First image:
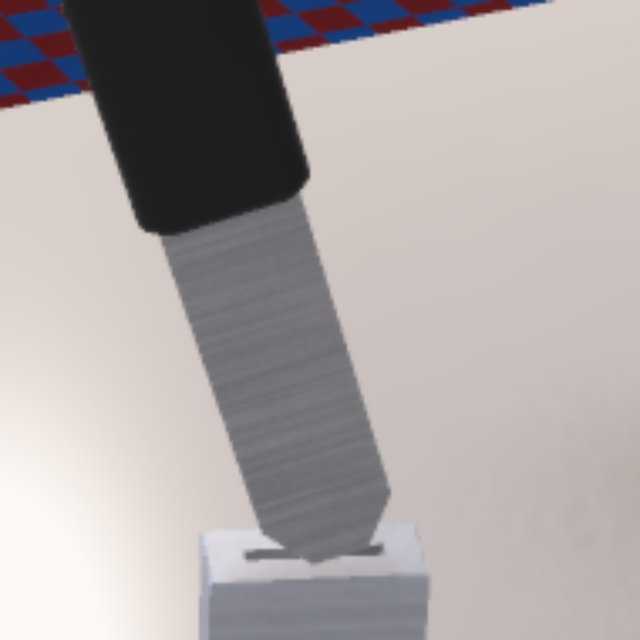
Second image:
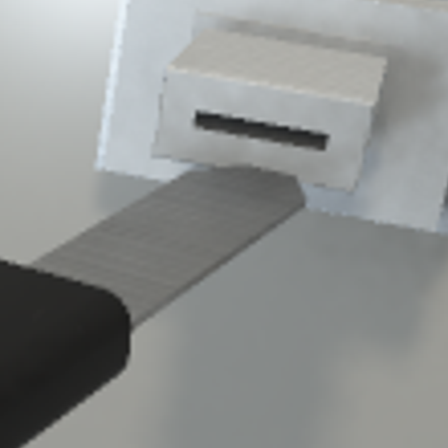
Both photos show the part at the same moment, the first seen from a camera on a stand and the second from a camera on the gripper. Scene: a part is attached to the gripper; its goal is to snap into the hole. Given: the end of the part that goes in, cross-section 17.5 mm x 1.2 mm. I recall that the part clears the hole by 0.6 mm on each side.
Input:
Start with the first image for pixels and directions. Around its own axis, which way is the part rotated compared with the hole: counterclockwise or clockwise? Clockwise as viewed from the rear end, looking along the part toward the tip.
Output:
counterclockwise
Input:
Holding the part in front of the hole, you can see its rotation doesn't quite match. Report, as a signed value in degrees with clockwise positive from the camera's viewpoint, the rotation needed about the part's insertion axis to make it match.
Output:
+3 degrees
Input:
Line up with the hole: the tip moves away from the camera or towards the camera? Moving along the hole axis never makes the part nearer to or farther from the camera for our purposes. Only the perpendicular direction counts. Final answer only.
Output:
away
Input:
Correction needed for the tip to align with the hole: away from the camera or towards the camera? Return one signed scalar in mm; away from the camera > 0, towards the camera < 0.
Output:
4
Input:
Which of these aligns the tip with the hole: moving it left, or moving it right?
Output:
left
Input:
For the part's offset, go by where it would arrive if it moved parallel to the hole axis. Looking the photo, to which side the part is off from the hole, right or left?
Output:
Right
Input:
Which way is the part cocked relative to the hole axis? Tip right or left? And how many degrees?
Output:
right, 16 deg
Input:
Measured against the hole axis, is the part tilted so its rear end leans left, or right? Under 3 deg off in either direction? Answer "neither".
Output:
left
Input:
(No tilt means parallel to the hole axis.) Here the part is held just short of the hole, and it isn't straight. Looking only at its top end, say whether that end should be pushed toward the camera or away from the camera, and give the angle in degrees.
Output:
Away from the camera, 8°
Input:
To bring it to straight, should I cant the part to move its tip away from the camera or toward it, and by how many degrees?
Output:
Tip toward the camera, 8°
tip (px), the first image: [340, 554]
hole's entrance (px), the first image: [314, 552]
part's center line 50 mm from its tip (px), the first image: [243, 256]
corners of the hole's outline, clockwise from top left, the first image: [243, 550], [383, 544], [385, 554], [245, 560]
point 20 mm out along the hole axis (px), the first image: [320, 424]
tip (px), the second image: [270, 172]
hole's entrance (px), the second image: [260, 130]
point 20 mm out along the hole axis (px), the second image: [241, 163]
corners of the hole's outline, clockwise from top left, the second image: [195, 110], [329, 134], [325, 151], [192, 127]
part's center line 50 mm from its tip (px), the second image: [91, 288]
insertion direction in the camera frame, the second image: [0.27, -0.41, 0.87]
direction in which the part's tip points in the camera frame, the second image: [0.54, -0.42, 0.73]
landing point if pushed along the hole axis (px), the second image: [272, 167]
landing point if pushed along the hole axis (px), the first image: [339, 571]
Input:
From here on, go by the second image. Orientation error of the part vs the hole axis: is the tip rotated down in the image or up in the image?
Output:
up
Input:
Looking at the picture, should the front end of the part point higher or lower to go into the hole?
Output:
lower
